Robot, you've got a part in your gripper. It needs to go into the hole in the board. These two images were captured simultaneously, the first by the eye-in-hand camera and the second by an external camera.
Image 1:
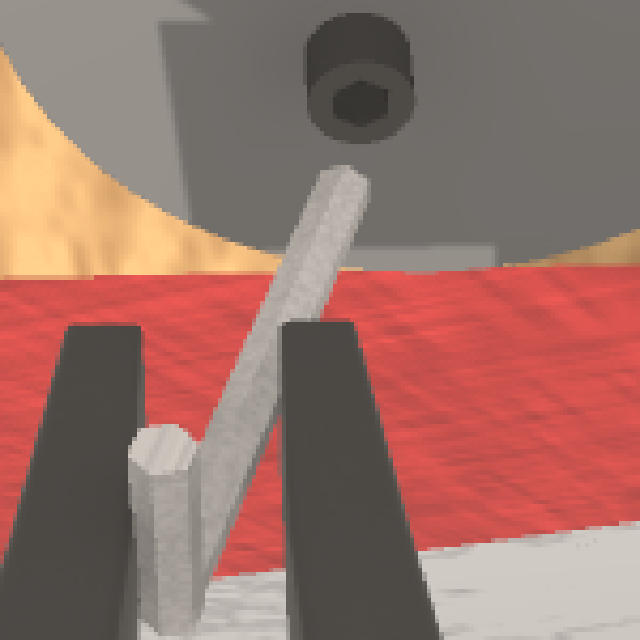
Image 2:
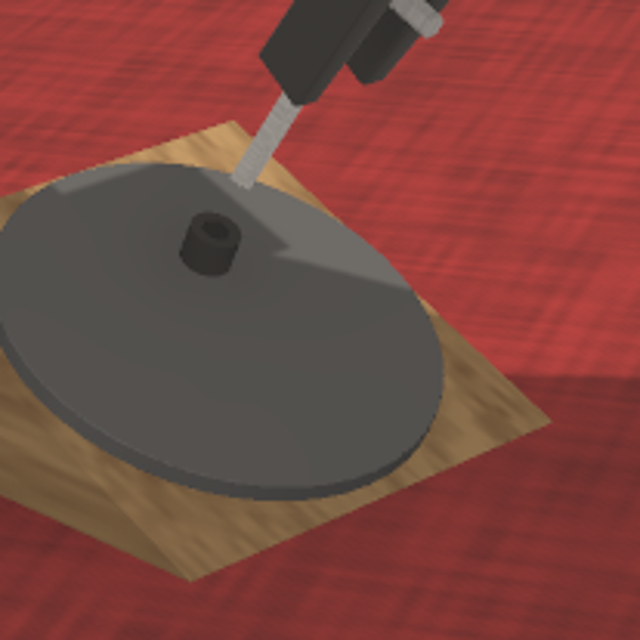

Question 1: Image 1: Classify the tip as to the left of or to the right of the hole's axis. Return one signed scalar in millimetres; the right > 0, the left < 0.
-1.6
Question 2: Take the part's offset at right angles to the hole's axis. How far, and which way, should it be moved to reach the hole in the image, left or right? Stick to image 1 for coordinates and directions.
1.6 mm right
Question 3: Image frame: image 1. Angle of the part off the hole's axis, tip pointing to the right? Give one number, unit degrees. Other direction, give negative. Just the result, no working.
18.8
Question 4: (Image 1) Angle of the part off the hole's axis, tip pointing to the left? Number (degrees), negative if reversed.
-18.8
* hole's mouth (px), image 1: (361, 103)
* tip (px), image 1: (346, 183)
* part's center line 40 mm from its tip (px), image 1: (169, 593)
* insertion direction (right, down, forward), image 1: [-0.02, -0.72, 0.70]
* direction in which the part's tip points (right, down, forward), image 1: [0.30, -0.69, 0.66]
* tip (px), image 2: (240, 182)
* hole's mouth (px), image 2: (216, 229)
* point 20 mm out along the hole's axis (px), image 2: (252, 132)
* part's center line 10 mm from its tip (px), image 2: (272, 131)
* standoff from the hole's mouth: 9.2 mm
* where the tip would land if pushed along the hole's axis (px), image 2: (223, 227)
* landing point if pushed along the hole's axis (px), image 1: (340, 104)
